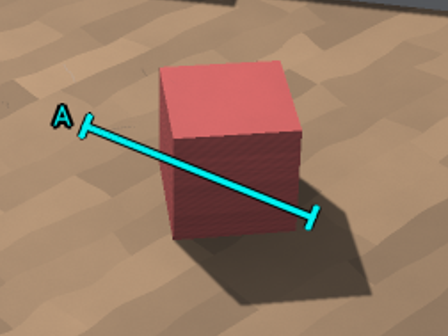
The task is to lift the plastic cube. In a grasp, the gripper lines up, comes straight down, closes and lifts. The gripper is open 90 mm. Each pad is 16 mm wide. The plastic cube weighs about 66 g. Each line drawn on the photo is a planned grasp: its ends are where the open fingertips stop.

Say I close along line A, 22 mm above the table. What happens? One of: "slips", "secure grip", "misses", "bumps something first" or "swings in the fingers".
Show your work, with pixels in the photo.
Open fingertips: [85, 126] and [312, 217]
Way in: clear.
The fingers overlap it by 20 mm from their tips.
They meet a corner or a slope.
That's too steep for friction to hold.
Answer: slips
